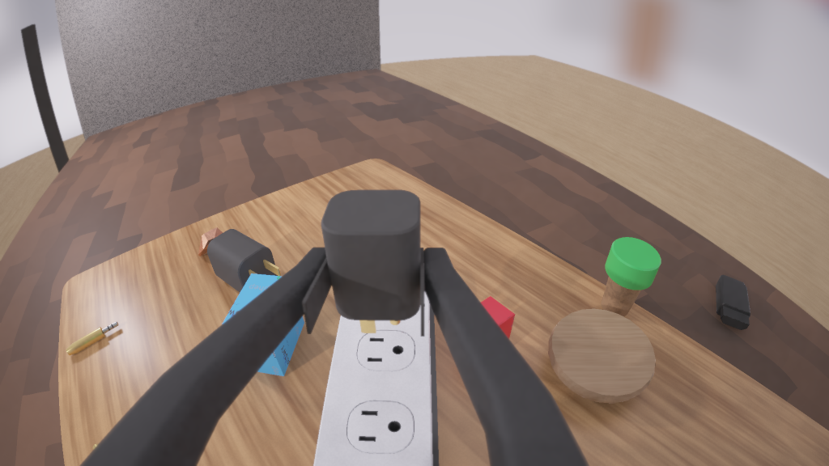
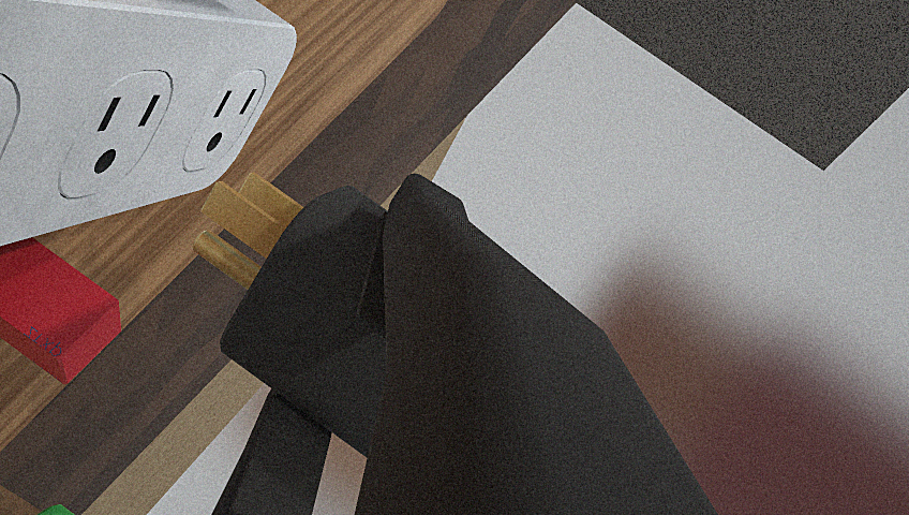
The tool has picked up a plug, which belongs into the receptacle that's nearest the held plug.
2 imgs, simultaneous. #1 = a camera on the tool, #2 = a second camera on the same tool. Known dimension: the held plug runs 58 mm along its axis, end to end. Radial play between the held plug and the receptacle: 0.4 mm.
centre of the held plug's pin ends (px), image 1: [381, 321]
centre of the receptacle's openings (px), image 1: [386, 349]
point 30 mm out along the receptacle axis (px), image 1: [381, 307]
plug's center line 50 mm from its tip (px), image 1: [373, 227]
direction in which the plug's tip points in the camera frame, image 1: [0.00, 0.82, 0.57]
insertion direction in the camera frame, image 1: [0.00, 0.82, 0.57]
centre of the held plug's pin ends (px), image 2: [214, 213]
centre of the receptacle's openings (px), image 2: [118, 135]
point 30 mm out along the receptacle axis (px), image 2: [247, 227]
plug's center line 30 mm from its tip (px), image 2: [348, 309]
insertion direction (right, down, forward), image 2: [-0.82, -0.58, 0.05]
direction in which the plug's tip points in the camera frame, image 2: [-0.82, -0.58, 0.05]
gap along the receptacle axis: 24 mm
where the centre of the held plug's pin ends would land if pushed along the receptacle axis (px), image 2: [107, 136]
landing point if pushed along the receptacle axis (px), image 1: [385, 355]
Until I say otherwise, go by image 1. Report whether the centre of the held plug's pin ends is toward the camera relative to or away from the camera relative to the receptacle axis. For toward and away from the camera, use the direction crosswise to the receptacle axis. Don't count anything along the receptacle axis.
toward
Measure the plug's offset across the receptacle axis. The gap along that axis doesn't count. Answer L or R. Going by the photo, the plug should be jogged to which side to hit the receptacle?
R
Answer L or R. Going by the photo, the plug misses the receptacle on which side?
L
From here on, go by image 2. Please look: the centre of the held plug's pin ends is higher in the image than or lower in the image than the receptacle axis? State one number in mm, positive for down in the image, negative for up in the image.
+1
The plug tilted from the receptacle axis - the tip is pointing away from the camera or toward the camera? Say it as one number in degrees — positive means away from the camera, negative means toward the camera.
0
